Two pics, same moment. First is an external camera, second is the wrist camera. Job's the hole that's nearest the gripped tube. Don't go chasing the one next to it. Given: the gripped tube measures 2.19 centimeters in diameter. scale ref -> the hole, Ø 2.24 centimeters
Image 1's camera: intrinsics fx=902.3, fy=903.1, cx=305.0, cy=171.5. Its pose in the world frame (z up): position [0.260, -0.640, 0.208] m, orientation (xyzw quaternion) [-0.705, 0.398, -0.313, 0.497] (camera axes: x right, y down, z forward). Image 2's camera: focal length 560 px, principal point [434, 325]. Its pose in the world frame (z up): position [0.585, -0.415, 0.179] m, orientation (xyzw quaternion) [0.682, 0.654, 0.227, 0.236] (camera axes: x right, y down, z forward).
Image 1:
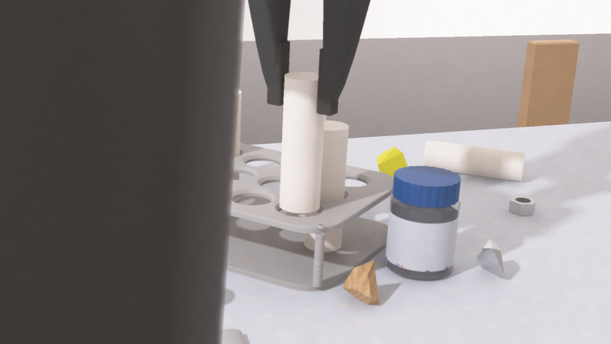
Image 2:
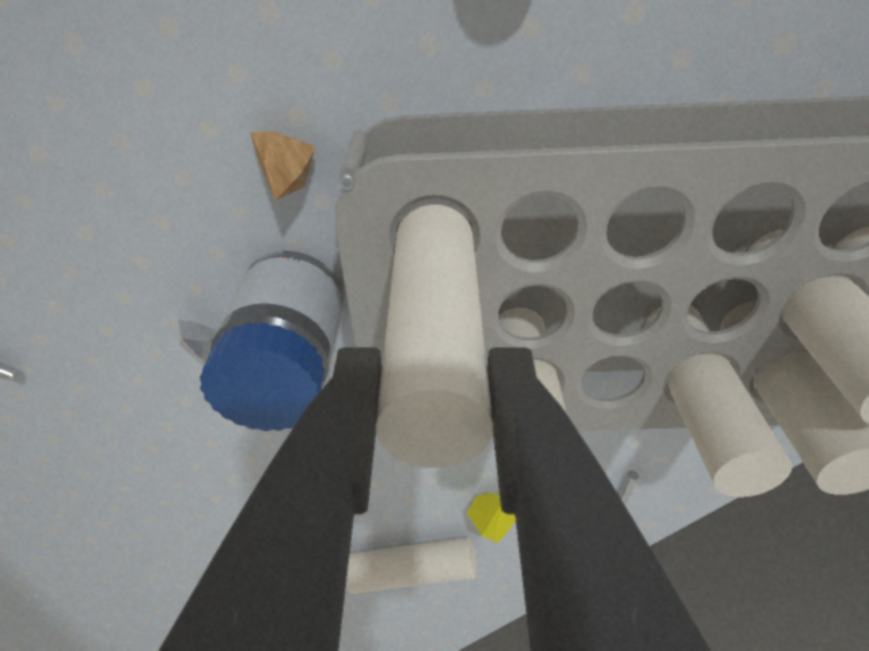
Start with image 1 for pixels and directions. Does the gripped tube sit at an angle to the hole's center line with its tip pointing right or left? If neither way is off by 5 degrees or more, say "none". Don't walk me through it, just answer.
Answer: none
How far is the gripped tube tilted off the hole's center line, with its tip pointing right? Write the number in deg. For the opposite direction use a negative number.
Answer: 0
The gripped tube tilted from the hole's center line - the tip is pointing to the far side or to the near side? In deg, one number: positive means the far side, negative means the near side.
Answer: 0
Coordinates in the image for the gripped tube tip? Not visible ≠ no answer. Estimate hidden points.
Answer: [299, 207]
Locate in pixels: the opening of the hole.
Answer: [299, 208]
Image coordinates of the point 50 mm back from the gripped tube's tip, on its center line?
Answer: [303, 119]
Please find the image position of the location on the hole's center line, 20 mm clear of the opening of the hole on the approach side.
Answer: [300, 173]
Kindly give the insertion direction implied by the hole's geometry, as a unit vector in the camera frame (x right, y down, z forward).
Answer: [-0.05, 0.95, 0.31]
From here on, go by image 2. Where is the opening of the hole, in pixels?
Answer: [434, 237]
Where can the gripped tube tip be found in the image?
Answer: [434, 237]
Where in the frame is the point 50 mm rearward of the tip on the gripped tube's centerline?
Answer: [434, 351]
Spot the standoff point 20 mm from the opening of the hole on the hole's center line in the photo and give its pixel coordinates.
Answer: [434, 275]
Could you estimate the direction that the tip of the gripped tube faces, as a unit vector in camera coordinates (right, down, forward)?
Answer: [0.00, -0.62, 0.79]
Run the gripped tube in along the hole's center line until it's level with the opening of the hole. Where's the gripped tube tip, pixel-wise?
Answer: [434, 237]
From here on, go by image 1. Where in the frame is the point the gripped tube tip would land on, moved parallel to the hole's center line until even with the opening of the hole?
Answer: [299, 208]
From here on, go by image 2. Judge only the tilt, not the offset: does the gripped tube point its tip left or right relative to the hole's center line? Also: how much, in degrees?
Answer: 0 degrees
